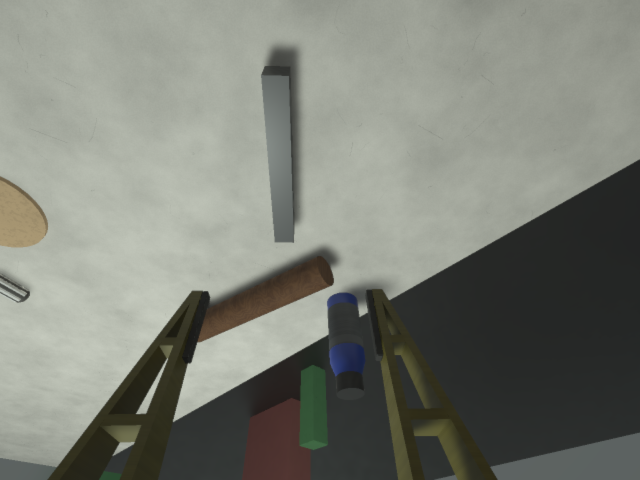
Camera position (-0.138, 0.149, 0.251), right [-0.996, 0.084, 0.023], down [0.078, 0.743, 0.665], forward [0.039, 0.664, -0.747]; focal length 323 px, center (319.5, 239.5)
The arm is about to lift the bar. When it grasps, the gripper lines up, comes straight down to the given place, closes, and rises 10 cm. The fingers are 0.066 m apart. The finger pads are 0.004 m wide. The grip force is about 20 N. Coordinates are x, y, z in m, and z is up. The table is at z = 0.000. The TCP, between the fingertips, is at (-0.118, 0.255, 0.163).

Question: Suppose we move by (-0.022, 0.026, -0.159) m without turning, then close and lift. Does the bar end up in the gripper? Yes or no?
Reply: No
